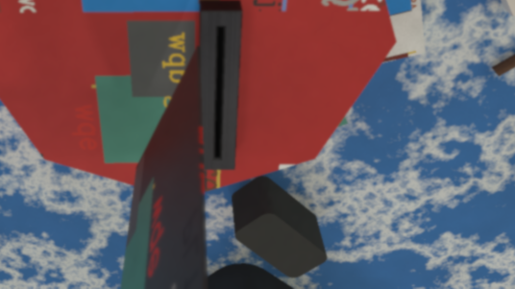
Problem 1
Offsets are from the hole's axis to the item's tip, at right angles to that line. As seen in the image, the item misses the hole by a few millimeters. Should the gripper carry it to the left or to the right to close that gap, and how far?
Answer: To the right, 18 mm

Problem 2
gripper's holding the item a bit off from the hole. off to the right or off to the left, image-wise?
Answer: to the left

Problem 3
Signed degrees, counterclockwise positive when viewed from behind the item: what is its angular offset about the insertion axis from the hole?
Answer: -23.2

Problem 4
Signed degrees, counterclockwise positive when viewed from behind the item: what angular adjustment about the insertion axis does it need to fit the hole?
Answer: +23.2

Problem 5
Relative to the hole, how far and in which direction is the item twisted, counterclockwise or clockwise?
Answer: It's twisted 23.2° clockwise.
